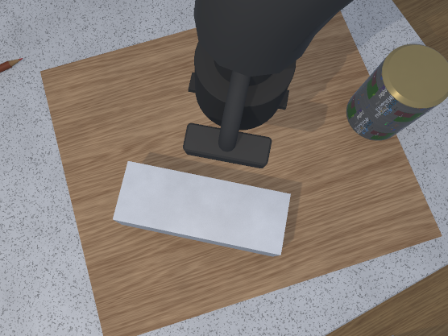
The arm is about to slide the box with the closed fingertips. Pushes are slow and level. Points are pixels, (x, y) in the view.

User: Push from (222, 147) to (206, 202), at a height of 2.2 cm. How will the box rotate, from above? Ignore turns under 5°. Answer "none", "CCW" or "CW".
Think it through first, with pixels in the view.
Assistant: In the view, it goes mostly down.
The center of mass is at (202, 210).
The push's line passes through the center of mass.
Pushing down, through the center of mass, slides it with almost no turn.
Answer: none
